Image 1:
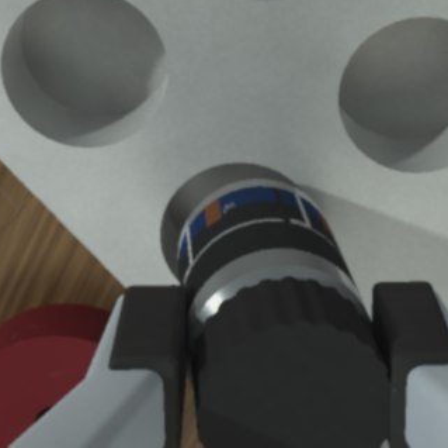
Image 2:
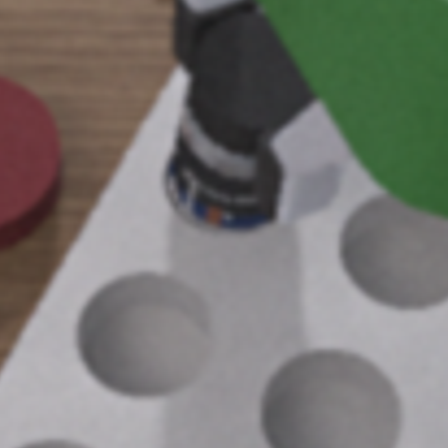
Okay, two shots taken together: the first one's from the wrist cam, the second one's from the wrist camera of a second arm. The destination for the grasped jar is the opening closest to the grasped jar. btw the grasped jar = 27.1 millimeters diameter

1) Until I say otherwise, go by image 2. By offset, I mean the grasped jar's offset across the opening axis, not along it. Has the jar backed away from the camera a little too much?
No
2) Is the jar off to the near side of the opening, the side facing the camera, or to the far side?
near
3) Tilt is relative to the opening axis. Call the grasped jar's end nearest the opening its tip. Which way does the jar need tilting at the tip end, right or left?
Right
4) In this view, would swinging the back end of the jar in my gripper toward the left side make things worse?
No
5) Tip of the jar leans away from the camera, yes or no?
Yes
